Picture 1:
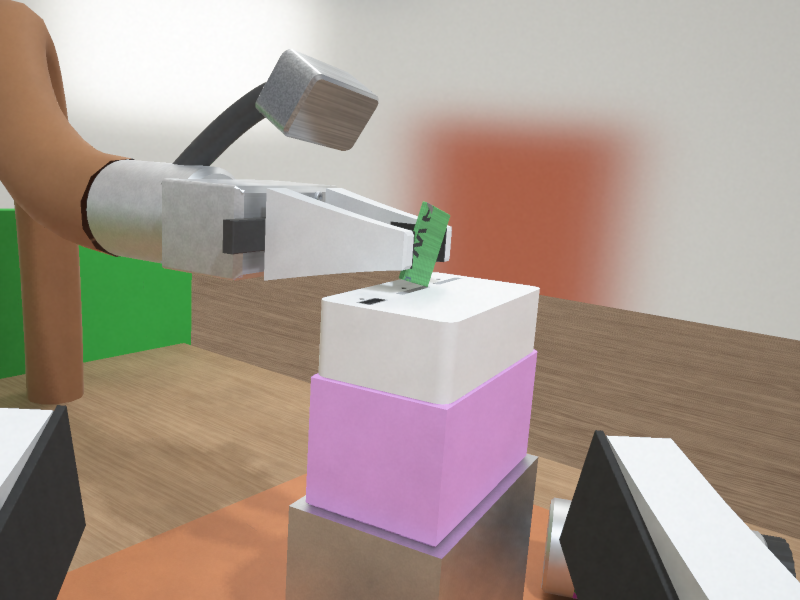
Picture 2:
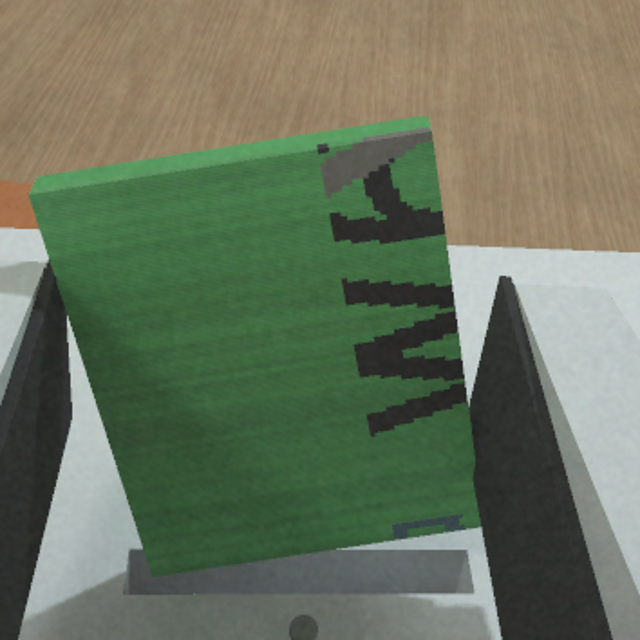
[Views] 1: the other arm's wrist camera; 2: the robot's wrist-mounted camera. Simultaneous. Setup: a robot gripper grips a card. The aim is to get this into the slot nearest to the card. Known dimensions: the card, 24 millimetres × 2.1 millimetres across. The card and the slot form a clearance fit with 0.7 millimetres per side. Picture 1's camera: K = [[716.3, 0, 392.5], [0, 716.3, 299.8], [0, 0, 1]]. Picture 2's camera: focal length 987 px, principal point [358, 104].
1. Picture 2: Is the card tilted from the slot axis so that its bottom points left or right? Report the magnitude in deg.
Right, 15°
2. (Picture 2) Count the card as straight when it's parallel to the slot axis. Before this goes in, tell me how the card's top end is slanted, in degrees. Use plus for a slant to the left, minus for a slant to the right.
+15°
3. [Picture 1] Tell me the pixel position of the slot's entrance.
[413, 290]
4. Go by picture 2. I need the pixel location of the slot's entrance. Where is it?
[301, 571]
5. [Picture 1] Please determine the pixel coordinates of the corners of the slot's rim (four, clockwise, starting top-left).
[395, 293], [423, 285], [431, 286], [402, 294]
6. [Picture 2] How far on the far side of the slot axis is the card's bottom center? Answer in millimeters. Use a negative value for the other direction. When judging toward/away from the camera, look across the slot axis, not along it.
0.3
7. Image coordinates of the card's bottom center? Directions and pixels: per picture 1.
[413, 282]
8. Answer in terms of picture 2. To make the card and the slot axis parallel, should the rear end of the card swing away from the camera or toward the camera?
Toward
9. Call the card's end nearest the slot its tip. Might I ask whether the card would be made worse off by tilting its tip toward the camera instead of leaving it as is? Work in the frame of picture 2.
Yes
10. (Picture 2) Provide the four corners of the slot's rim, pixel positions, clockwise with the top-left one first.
[129, 549], [467, 549], [474, 593], [122, 594]
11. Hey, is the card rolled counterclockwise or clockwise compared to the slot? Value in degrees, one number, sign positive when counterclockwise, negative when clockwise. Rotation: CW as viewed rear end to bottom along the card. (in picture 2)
-1
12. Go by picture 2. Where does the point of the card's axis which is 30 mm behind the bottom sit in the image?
[236, 181]
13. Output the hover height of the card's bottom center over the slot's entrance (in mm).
3.1 mm
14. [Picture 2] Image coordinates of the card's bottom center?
[318, 542]
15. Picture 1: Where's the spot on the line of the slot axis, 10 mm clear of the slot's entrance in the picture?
[415, 266]
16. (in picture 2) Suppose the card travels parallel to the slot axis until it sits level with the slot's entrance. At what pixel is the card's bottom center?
[314, 568]
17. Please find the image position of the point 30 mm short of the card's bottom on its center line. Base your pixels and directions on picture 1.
[435, 213]
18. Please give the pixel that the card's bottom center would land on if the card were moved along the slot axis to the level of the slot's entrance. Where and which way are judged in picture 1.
[413, 290]
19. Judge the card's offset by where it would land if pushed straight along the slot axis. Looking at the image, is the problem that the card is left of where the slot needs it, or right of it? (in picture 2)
It's right of it.
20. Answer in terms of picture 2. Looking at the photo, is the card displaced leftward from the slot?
No
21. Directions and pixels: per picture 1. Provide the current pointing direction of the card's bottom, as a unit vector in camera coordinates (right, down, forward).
[-0.30, 0.95, 0.04]
